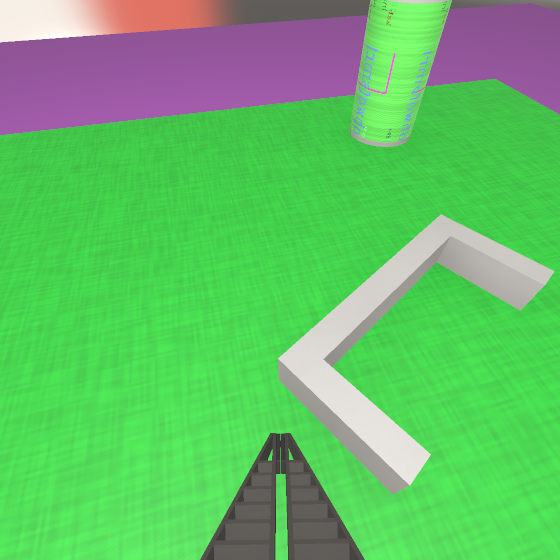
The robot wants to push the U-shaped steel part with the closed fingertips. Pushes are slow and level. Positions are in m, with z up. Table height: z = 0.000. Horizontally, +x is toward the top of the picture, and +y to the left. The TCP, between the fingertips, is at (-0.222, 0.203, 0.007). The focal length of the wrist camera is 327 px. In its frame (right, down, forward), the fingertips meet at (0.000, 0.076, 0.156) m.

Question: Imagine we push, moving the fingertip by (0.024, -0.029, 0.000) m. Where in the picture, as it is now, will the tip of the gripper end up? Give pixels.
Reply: (336, 389)

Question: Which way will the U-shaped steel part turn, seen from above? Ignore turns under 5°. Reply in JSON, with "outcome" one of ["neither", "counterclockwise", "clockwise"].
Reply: {"outcome": "neither"}
